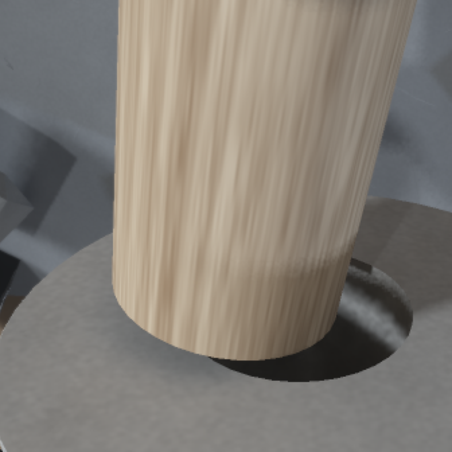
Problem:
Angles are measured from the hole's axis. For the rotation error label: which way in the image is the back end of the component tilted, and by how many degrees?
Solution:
Right, 10°
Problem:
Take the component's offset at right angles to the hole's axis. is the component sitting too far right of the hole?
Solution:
no
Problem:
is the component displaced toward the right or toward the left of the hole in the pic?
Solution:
toward the left
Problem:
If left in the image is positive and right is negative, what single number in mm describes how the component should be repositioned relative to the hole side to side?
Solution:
-6 mm
